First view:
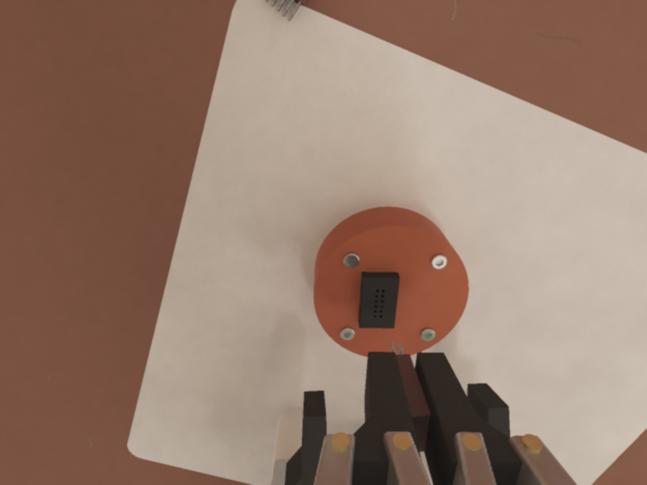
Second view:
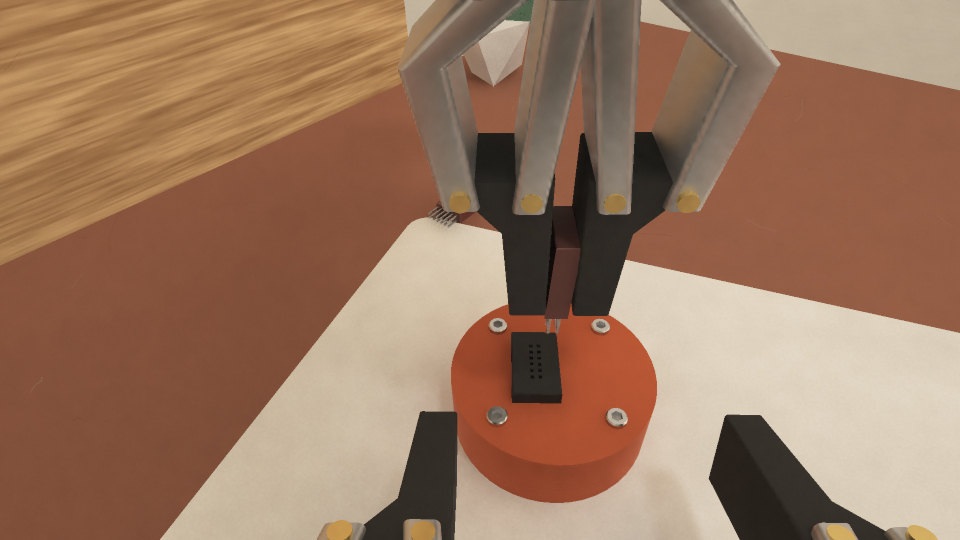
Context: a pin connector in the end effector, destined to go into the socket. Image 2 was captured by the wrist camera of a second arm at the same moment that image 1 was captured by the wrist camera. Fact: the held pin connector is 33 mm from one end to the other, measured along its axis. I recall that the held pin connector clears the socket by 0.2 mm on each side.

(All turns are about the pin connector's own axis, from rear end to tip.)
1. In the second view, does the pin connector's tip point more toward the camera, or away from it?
Away

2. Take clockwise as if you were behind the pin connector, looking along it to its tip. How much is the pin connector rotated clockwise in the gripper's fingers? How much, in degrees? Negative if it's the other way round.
-2

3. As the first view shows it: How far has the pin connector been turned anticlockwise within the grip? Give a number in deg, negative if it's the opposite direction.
+2

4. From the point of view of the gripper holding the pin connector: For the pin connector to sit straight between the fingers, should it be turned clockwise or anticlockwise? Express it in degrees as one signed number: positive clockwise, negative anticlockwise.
+2
